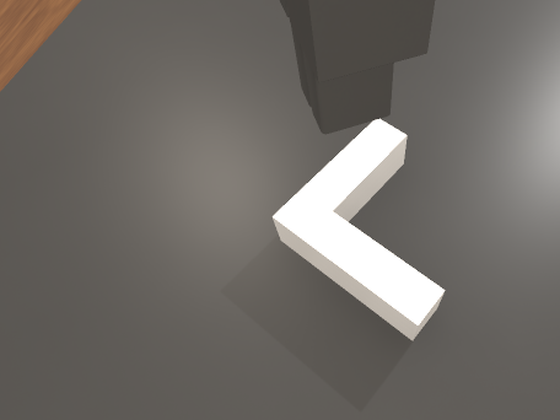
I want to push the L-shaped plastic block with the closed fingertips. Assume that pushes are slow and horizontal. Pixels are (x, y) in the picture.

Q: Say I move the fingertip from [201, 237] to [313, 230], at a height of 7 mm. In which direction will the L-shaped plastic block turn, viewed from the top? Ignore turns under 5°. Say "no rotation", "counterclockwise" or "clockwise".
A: no rotation
